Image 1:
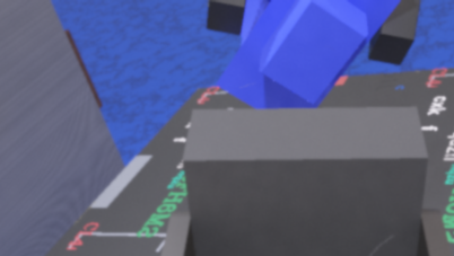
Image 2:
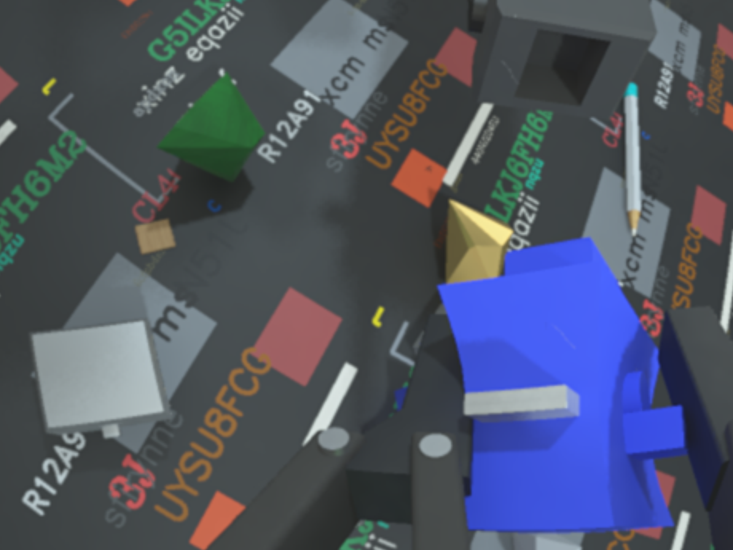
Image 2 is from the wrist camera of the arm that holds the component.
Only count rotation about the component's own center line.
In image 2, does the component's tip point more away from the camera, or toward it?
away
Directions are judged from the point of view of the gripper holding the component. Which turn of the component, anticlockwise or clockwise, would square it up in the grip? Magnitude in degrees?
clockwise, 22.5°
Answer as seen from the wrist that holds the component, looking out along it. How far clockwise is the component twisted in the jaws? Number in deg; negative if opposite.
-22.5
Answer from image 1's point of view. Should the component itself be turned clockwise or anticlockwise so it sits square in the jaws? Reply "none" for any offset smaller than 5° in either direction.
anticlockwise
